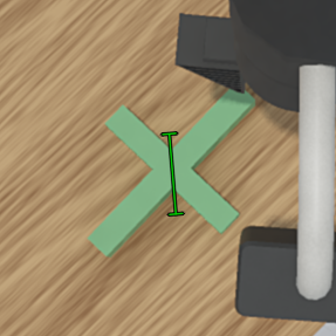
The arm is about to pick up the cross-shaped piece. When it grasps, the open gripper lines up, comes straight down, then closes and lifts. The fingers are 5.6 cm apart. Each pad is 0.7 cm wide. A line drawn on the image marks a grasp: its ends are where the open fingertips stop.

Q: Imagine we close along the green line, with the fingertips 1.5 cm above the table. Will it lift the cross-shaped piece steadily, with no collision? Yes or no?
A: Yes
